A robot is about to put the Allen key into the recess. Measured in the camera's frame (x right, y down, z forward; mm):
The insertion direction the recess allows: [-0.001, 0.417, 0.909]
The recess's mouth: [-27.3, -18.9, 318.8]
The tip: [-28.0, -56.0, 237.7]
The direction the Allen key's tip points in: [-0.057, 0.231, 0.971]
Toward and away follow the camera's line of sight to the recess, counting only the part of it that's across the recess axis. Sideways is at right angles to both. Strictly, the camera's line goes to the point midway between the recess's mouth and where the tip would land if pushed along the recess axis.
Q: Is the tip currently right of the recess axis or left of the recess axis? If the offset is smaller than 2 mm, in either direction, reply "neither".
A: neither
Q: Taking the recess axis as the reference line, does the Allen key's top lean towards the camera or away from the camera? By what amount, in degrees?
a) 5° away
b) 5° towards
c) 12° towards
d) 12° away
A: c
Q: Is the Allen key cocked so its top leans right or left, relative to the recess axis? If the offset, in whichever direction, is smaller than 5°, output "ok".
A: ok
